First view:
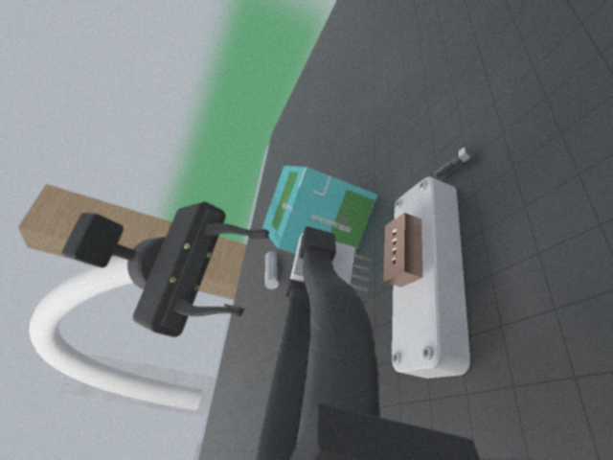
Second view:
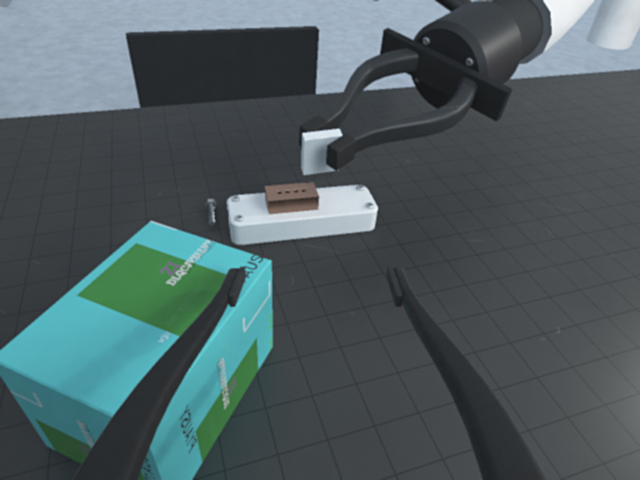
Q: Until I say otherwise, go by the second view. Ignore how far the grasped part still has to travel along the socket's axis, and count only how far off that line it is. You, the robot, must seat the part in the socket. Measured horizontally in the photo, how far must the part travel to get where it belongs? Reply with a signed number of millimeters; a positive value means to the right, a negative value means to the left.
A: -17 mm
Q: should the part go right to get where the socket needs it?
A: no
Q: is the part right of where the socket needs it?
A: yes
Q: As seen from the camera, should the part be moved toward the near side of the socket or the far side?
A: far
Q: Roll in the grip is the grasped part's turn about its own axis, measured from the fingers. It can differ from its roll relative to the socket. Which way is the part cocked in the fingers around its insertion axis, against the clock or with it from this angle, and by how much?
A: With the clock, 31°
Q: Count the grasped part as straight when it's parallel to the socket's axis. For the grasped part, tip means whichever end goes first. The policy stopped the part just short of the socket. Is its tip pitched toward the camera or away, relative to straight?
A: Its tip is pitched away from the camera.
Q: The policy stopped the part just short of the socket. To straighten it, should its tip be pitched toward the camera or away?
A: Its tip should be pitched toward the camera.
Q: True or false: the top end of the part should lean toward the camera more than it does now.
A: False
